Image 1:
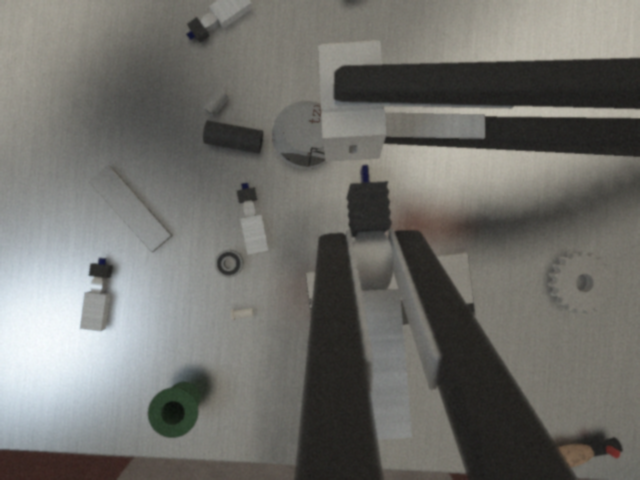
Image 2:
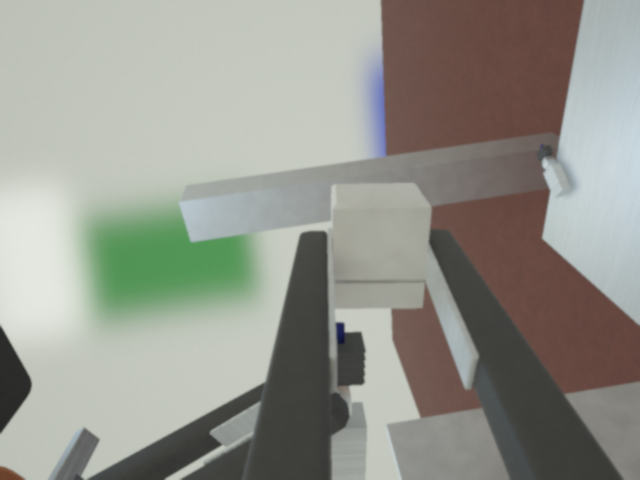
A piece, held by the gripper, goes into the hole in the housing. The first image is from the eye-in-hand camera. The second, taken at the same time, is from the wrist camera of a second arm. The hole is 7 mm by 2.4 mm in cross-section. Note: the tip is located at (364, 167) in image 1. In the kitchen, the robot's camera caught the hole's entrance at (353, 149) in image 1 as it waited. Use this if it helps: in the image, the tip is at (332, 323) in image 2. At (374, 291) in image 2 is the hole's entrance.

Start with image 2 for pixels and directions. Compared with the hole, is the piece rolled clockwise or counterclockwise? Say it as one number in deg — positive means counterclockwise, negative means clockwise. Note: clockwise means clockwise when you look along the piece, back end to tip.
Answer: -2.9

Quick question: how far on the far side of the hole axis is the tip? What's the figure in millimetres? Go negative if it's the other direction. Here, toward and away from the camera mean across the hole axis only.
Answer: -2.7

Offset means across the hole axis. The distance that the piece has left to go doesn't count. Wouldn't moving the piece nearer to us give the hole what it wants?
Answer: No

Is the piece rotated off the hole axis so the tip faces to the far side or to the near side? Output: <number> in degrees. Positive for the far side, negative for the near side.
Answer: +1.2
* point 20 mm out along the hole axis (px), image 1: (357, 224)
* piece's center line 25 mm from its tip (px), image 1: (372, 272)
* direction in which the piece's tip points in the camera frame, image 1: [-0.06, -0.99, 0.12]
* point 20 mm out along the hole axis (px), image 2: (371, 358)
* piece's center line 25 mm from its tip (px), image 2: (332, 404)
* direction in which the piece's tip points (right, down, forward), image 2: [-0.02, -0.92, -0.38]
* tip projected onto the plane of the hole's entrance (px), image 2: (332, 295)
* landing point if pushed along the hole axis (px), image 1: (362, 135)

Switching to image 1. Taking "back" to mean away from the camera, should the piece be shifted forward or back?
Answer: back
